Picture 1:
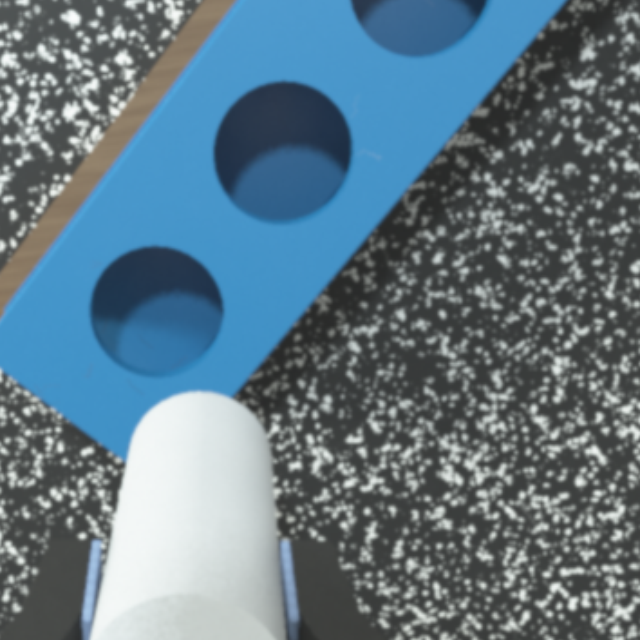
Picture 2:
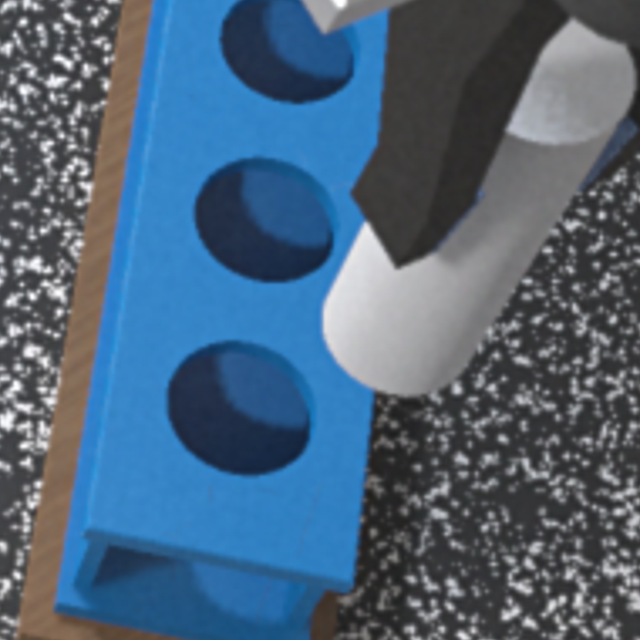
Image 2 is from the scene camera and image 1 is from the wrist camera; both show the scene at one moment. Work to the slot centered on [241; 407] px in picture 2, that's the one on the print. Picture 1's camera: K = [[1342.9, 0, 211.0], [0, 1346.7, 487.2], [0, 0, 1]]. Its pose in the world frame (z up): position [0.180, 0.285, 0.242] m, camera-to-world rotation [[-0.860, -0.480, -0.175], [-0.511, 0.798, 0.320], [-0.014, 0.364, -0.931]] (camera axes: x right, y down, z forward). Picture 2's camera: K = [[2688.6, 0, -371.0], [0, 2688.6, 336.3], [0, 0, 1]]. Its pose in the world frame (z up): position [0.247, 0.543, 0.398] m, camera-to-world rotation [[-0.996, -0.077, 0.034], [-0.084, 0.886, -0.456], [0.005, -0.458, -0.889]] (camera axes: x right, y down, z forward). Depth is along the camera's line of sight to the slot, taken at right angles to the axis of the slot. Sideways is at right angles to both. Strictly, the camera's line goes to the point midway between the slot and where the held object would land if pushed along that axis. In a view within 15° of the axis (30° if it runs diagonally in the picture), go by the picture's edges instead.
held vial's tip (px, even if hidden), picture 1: (200, 458)
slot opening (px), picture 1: (156, 313)
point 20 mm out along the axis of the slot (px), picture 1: (150, 341)
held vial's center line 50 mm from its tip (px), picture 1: (191, 597)
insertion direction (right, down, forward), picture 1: [0.01, -0.36, 0.93]
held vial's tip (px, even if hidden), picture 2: (396, 331)
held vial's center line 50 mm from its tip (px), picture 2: (493, 158)
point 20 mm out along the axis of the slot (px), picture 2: (267, 352)
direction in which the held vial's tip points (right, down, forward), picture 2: [0.00, 0.46, 0.89]
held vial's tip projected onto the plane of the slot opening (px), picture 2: (329, 450)
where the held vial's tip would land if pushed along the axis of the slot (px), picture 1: (205, 380)
